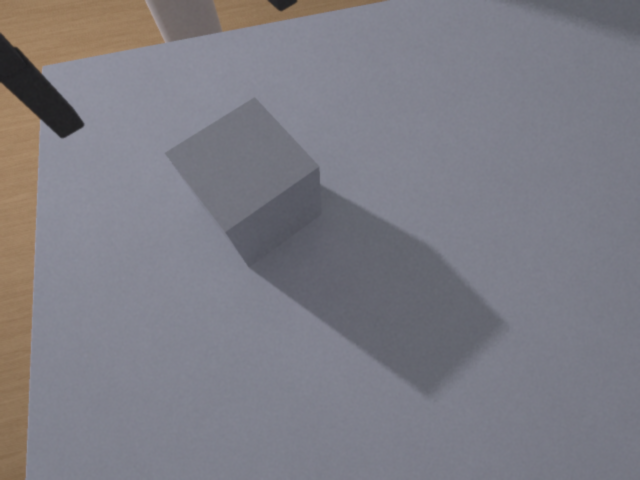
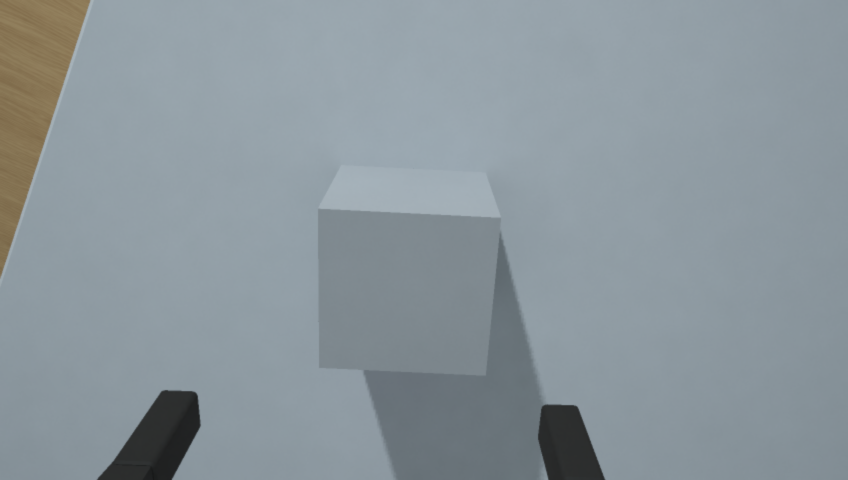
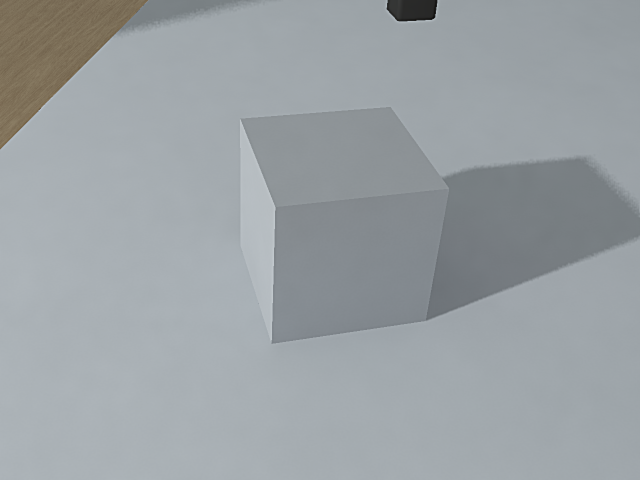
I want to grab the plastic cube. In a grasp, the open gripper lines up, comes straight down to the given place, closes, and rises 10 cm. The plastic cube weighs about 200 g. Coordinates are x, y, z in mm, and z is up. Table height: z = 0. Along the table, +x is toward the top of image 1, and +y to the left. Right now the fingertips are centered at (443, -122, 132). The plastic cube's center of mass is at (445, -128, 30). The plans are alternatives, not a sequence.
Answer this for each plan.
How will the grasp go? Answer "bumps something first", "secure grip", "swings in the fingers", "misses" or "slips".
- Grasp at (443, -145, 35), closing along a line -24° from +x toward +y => bumps something first
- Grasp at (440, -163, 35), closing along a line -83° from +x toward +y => bumps something first
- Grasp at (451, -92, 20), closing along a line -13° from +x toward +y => slips
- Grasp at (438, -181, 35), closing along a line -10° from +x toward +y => misses
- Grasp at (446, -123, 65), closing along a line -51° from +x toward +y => misses
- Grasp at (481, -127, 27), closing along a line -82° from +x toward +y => slips
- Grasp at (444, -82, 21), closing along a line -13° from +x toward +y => slips
